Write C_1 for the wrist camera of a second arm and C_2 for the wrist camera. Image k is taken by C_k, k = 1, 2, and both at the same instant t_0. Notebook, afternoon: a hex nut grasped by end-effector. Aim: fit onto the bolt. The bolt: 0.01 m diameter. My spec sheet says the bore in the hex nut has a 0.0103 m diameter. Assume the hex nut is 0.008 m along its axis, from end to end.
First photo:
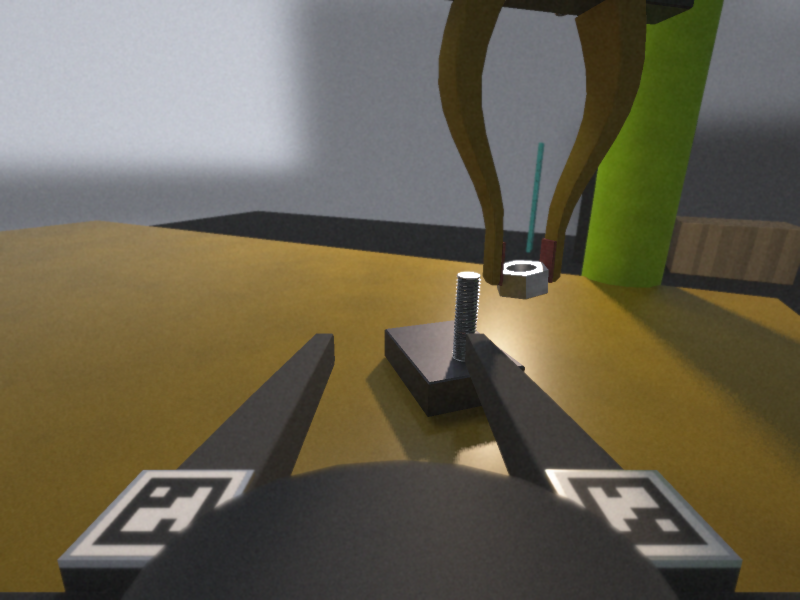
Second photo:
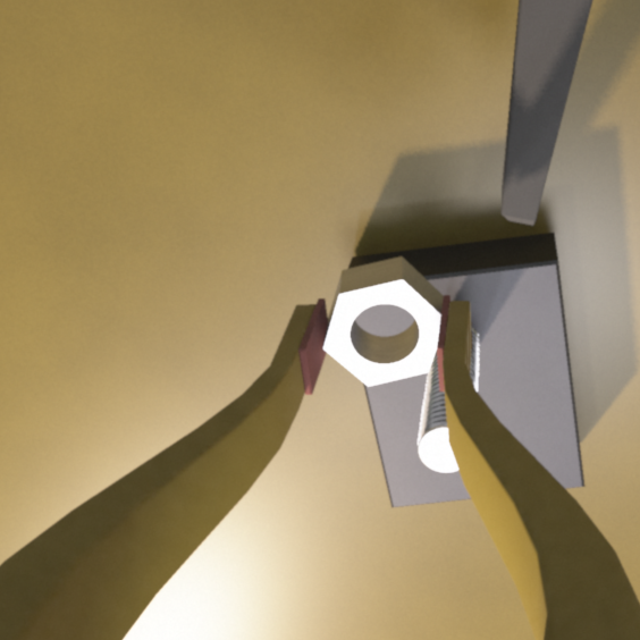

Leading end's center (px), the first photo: (521, 290)
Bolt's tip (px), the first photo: (468, 274)
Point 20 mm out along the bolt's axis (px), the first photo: (472, 226)
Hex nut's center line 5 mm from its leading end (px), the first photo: (521, 277)
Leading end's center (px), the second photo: (385, 307)
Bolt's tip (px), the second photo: (445, 450)
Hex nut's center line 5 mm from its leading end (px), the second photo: (385, 323)
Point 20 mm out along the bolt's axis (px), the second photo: (437, 531)
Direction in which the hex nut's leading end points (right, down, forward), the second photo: [-0.13, -0.41, 0.90]
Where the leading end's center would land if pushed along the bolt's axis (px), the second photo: (386, 303)
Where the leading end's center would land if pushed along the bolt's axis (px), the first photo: (521, 294)

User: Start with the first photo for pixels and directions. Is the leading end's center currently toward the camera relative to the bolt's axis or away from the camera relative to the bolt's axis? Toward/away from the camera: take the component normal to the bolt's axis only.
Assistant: Toward

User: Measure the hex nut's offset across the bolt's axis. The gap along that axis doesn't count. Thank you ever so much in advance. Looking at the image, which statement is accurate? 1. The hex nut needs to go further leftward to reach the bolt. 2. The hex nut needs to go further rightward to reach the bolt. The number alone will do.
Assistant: 1

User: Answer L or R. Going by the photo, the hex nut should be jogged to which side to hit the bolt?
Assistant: L

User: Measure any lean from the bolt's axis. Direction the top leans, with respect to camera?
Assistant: Toward the camera.

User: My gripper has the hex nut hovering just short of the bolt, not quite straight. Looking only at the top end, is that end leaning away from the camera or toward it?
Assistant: Toward the camera.

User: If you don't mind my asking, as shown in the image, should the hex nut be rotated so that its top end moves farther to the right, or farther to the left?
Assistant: Its top end should move 6.4° farther to the right.
